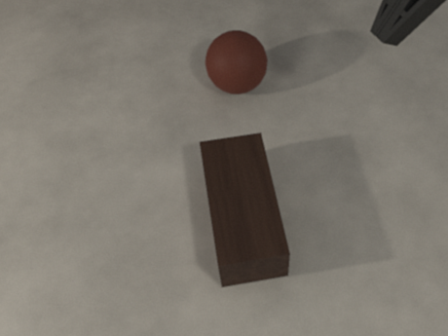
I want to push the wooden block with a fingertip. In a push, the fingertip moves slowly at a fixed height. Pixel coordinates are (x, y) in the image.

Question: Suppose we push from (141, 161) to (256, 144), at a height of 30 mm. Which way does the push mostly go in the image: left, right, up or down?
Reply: right

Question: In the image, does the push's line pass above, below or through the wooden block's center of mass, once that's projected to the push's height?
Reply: Above it

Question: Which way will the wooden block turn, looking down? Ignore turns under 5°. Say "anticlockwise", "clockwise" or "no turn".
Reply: clockwise
